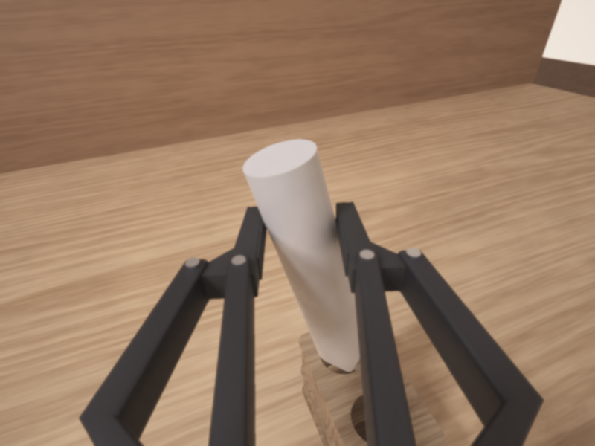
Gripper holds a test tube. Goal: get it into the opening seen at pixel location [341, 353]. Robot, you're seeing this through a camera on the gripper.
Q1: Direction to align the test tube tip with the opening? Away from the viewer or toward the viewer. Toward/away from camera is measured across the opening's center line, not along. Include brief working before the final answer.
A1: Tip at [348, 366], opening at [341, 353]
Gap along the axis ≈ 9.4 mm
Pushed straight in, it lands at [348, 374]
Its miss has a component of 20.6 px toward the viewer
Scale that way ≈ 1.44 px/mm
Offset = 20.6 / 1.44 = 14.3 mm
So: Away
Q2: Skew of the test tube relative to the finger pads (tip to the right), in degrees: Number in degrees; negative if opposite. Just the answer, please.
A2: 13
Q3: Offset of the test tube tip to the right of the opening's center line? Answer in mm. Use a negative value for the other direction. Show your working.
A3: Tip at [348, 366], opening at [341, 353]
Gap along the axis ≈ 9.4 mm
Pushed straight in, it lands at [348, 374]
Its miss has a component of 7.9 px to the right
Scale that way ≈ 1.59 px/mm
Offset = 7.9 / 1.59 = 5.0 mm
So: 5.0
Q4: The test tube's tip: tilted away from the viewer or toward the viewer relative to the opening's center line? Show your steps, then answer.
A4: Tip at [348, 366]
50 mm back along its center line: [331, 313]
If it were straight, that would be at [353, 311]
The difference has a component of 3.1 px toward the viewer
At about 1.54 px/mm, that's 3.1 / 1.54 = 2.0 mm
Its rear end leans asin(2.0 / 50) = 2° that way, so its tip points away from the viewer
So: Away
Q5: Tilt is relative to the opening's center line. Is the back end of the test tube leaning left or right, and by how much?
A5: Left, 13°
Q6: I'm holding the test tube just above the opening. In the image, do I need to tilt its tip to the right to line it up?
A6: No
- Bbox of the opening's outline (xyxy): [319, 334, 364, 374]
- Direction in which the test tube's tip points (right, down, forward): [0.27, 0.78, 0.56]
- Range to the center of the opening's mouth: 23.6 cm
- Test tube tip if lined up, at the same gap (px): [342, 344]
